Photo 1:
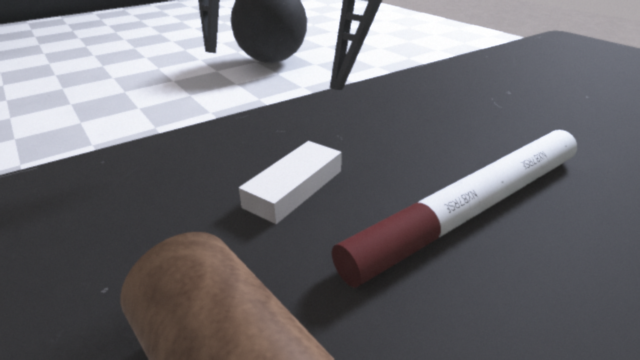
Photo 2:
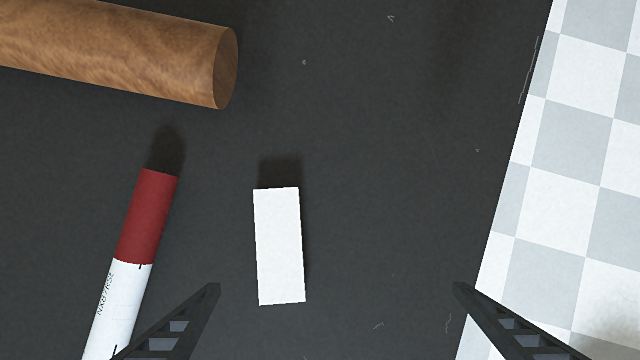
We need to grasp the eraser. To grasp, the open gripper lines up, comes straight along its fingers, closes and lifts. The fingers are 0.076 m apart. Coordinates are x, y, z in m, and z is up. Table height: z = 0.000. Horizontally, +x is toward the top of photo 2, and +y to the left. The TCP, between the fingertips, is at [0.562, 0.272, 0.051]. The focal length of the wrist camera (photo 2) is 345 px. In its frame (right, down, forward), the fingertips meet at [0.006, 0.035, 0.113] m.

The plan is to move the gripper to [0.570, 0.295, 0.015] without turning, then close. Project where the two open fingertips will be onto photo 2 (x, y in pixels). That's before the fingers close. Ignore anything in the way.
[187, 249] and [365, 249]

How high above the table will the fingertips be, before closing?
0.015 m

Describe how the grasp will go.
The fingers miss it, and close on air.

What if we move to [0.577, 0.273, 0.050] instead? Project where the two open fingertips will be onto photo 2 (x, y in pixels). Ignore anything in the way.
[218, 241] and [446, 241]

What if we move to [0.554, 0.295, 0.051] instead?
[146, 312] and [382, 310]
